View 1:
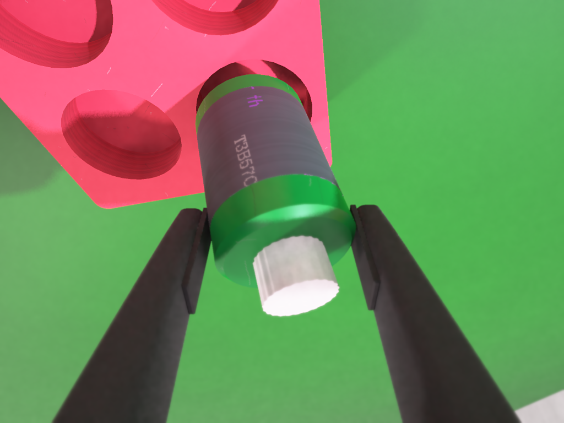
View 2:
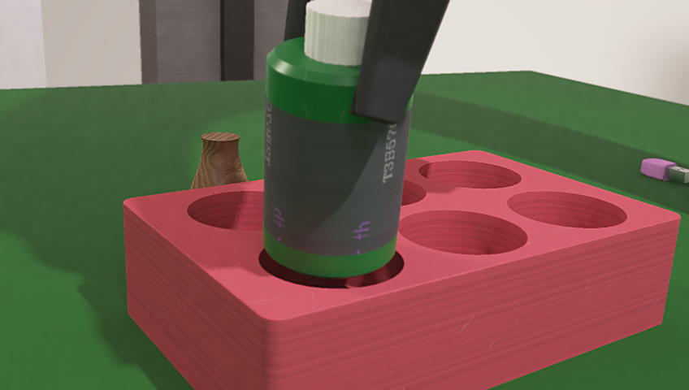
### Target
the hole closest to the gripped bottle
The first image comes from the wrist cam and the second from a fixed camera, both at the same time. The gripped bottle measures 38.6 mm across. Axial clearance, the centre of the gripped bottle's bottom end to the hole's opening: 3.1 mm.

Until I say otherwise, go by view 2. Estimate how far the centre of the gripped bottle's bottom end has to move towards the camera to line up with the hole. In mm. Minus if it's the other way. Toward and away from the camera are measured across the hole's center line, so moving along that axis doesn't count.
+1.8

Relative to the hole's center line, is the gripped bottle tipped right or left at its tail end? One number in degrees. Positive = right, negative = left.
+1

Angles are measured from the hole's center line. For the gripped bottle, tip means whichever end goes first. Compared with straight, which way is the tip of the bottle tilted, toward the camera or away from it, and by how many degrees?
Away from the camera, 10°

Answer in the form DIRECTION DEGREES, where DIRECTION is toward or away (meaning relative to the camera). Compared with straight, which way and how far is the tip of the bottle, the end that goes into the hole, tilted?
away 10

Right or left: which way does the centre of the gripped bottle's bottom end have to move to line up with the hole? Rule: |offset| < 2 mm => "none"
none

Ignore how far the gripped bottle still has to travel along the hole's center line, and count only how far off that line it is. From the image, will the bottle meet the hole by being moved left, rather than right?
No
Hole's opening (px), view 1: (255, 115)
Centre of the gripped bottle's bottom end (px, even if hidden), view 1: (249, 120)
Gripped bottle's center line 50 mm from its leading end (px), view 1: (282, 233)
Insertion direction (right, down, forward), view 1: [-0.07, -0.76, 0.64]
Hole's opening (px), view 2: (331, 258)
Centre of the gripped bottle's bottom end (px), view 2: (329, 246)
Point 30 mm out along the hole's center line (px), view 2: (335, 158)
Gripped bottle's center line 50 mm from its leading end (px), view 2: (340, 81)
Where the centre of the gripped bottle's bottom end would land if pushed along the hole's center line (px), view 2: (328, 256)
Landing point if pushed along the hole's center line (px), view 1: (249, 115)
